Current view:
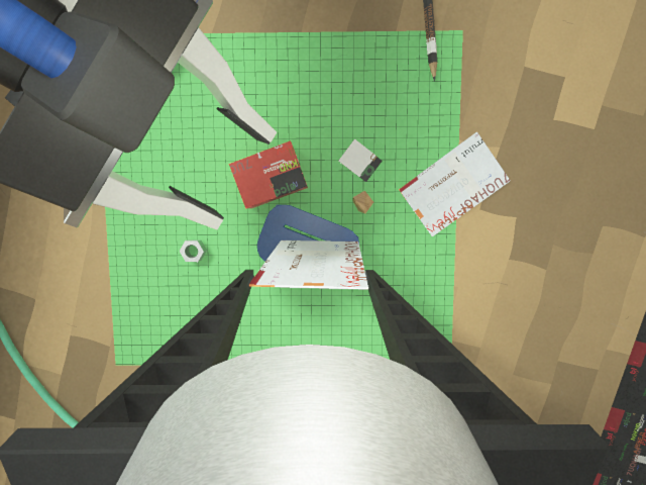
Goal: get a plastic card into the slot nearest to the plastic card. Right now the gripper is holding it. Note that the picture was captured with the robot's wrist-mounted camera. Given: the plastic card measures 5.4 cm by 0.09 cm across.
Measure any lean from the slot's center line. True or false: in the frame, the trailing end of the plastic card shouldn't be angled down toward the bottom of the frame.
True

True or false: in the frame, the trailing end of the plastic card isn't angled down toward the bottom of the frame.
False

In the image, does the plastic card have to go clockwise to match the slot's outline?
Yes.

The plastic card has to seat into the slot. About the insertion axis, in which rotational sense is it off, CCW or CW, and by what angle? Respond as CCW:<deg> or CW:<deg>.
CCW:21

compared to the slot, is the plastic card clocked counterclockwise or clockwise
counterclockwise

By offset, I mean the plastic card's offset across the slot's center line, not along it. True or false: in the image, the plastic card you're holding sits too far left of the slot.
False

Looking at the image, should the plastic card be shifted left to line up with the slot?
Yes

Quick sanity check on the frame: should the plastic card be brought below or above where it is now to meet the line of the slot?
Below

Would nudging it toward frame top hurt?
Yes

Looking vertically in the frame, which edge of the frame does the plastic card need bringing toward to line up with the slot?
The bottom edge

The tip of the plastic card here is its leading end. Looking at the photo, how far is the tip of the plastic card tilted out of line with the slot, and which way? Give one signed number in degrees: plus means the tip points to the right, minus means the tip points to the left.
3°
